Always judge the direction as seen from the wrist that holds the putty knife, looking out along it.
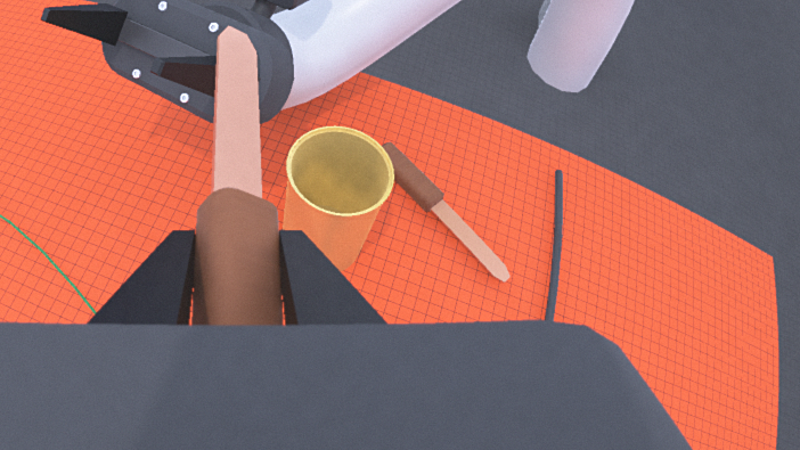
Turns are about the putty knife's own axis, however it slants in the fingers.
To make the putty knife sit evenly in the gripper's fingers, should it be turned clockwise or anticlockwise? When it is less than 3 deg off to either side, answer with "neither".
anticlockwise
